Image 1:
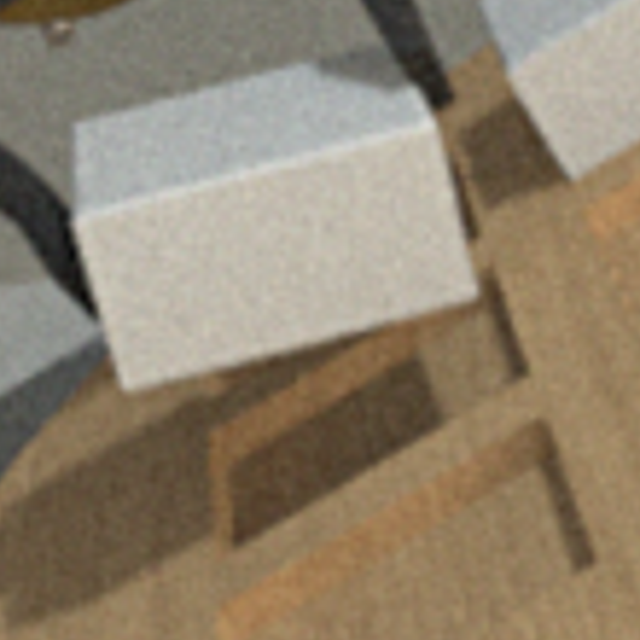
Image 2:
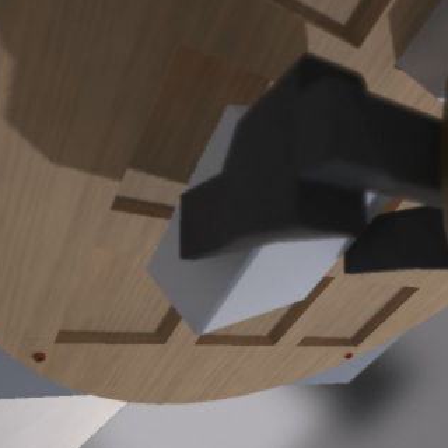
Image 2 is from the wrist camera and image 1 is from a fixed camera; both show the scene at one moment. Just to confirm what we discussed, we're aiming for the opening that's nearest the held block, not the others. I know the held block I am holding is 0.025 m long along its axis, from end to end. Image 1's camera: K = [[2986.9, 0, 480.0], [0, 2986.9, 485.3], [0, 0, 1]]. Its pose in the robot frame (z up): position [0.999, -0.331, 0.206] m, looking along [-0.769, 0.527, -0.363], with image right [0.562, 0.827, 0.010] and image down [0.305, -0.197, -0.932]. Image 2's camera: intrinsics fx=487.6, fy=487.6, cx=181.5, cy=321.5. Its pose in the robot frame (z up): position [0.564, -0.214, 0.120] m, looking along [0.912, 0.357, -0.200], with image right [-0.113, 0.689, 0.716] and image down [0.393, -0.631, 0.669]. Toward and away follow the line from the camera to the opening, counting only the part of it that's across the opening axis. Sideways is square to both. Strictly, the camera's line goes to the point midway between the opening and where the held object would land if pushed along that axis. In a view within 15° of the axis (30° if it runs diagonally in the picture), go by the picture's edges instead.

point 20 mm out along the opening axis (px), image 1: (282, 288)
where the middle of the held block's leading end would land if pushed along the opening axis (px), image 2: (218, 151)
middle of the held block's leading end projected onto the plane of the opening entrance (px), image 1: (359, 402)

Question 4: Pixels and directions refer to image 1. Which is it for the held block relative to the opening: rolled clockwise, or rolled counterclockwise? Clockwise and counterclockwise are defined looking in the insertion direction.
counterclockwise

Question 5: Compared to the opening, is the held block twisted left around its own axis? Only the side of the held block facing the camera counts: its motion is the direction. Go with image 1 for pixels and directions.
no
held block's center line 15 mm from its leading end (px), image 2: (279, 229)
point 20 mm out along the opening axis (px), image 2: (242, 200)
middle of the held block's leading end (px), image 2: (243, 191)
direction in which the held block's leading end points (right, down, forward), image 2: [-0.56, -0.74, 0.37]
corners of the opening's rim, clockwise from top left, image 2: (180, 43), (324, 101), (238, 231), (109, 209)
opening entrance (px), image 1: (360, 406)
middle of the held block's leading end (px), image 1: (288, 294)
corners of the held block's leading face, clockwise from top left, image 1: (122, 288), (428, 206), (471, 301), (132, 392)
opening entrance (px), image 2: (215, 156)

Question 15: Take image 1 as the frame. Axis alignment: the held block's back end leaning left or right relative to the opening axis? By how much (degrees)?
right, 17 degrees
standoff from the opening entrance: 18.4 mm

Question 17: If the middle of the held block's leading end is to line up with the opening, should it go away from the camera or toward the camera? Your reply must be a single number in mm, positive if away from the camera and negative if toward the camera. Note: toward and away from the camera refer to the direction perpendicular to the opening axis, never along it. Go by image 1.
-1.7
